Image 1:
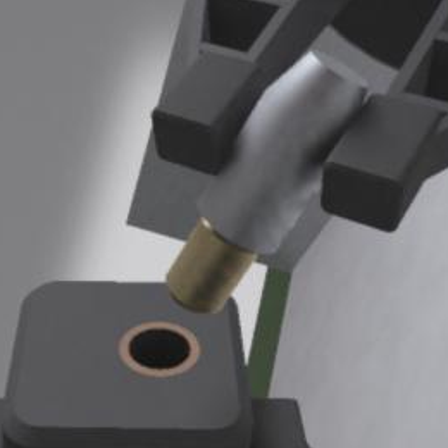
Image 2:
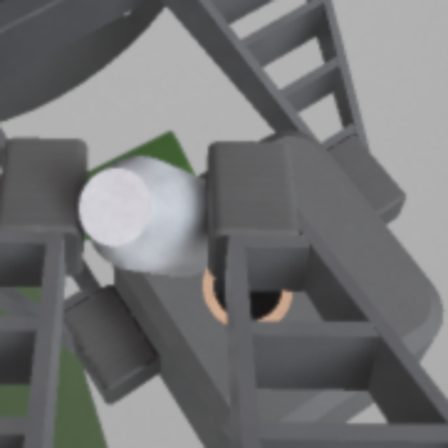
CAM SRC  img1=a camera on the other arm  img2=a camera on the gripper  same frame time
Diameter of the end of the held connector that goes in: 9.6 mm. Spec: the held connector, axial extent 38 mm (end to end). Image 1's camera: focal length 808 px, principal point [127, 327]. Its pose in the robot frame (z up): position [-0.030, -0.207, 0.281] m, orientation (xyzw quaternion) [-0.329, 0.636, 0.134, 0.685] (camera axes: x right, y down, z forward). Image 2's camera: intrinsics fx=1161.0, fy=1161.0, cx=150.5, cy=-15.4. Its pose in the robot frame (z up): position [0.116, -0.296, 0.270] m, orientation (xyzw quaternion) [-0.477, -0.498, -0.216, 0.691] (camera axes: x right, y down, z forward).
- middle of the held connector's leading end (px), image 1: [188, 298]
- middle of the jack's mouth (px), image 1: [159, 348]
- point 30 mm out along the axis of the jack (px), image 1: [165, 191]
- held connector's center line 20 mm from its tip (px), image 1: [260, 189]
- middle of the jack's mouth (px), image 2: [247, 286]
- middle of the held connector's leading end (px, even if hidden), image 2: [212, 232]
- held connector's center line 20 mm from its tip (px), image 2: [167, 220]
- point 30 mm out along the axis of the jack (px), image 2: [266, 199]
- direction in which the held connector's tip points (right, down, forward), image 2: [0.32, 0.27, 0.91]
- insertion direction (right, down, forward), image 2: [-0.01, 0.58, 0.81]
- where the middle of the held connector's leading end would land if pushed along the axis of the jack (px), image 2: [206, 272]
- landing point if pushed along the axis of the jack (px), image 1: [184, 369]
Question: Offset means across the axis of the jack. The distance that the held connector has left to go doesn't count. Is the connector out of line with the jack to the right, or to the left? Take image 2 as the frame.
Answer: left
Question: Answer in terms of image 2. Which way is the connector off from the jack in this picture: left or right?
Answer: left
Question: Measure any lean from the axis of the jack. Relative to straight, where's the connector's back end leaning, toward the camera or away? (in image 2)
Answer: It's leaning toward the camera.
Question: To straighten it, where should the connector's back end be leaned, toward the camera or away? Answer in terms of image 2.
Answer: It should be leaned away from the camera.
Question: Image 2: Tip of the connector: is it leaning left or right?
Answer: Right.
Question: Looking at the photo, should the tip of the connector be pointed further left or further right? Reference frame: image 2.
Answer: It should be pointed further left.
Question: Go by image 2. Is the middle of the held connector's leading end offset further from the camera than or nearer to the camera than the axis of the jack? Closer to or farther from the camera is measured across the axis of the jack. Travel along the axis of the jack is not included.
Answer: further
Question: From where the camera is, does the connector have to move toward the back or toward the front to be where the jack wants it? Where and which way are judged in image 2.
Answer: front
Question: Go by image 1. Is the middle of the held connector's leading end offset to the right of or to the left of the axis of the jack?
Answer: right
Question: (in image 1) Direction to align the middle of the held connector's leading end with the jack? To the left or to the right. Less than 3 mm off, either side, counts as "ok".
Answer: left
